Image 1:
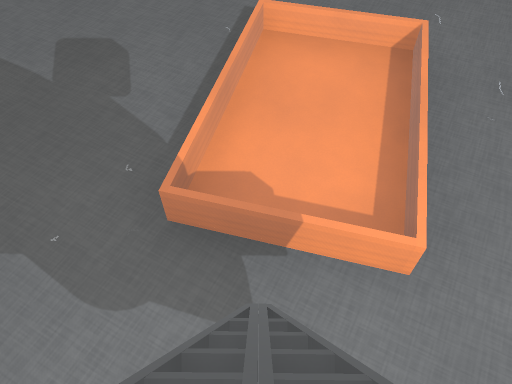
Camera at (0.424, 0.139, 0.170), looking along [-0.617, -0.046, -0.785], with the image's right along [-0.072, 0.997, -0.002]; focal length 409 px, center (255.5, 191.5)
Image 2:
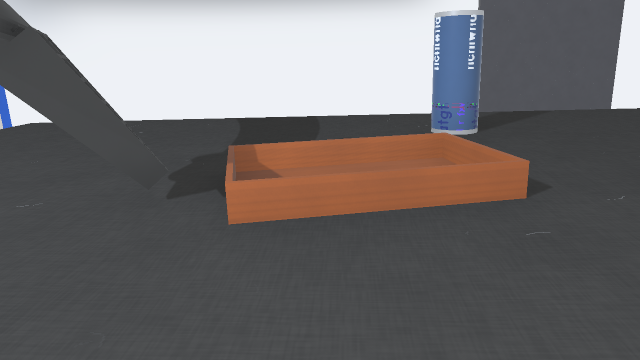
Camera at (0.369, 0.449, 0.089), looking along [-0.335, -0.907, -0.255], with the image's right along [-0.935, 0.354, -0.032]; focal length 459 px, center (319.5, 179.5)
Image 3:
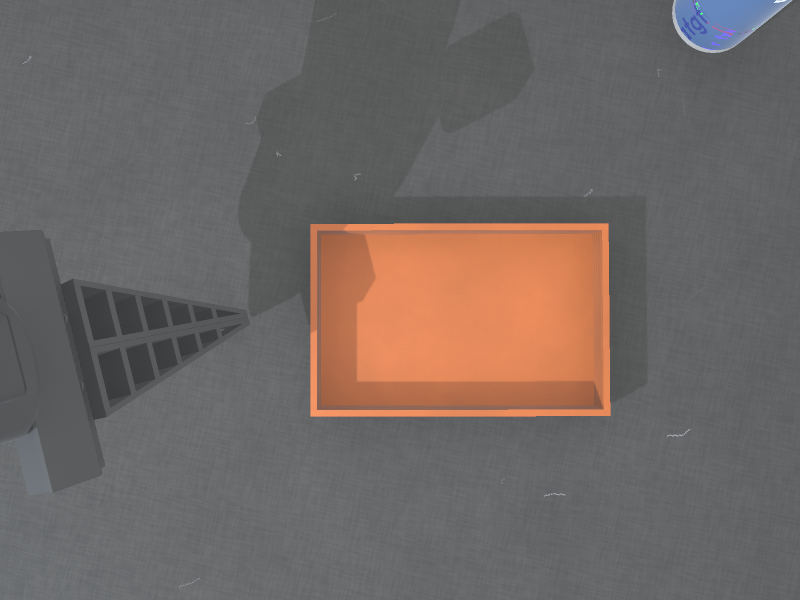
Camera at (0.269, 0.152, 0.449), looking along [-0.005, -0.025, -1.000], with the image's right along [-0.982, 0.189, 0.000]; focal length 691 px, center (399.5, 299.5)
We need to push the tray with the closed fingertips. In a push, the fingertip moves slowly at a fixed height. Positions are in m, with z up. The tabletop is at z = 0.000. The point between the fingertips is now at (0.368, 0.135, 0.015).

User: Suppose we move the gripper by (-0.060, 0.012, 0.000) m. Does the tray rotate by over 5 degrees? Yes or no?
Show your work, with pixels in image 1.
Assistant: The push goes from (258, 326) to (292, 203).
In image 1, it goes mostly up.
The center of mass is at (316, 112). Projected to the push's height, it's at (318, 101).
The push's line passes through the center of mass.
Pushing up, through the center of mass, slides it with almost no turn.
Answer: No

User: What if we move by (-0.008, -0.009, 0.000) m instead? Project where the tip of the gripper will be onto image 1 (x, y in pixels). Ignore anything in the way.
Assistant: (237, 305)

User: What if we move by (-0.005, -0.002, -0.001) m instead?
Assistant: (254, 315)

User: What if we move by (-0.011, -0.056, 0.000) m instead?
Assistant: (122, 289)

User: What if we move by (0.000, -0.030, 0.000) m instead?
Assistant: (181, 321)

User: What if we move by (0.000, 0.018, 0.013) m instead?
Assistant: (309, 317)
